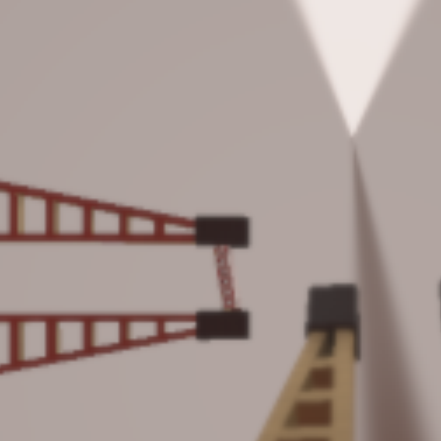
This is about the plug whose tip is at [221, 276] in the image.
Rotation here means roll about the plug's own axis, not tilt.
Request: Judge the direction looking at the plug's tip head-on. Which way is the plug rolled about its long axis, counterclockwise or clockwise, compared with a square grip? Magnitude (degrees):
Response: counterclockwise, 9 deg
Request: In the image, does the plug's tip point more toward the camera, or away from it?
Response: toward
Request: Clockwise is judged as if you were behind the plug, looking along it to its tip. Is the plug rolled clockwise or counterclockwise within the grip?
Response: clockwise
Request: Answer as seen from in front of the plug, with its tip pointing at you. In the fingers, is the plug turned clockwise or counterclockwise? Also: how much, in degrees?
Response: counterclockwise, 9 deg
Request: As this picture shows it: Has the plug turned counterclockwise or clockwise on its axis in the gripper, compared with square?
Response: counterclockwise
